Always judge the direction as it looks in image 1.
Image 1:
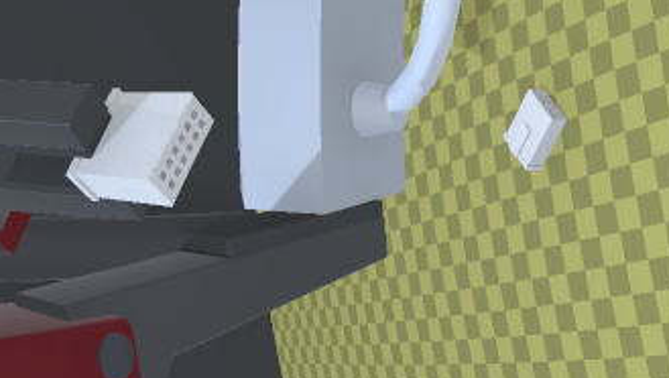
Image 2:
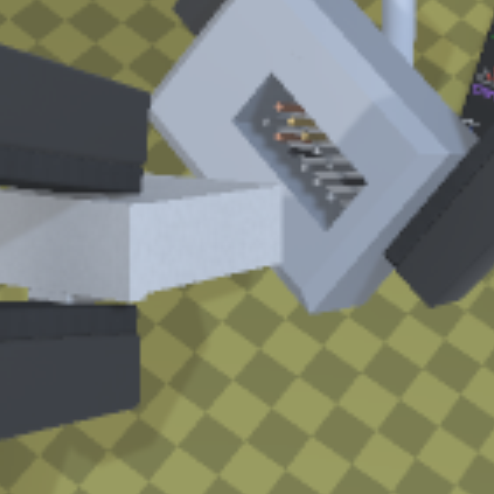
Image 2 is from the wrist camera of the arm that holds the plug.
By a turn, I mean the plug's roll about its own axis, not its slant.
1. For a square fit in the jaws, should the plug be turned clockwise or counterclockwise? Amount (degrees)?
Clockwise, 3 degrees
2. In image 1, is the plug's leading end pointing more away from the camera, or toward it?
Toward
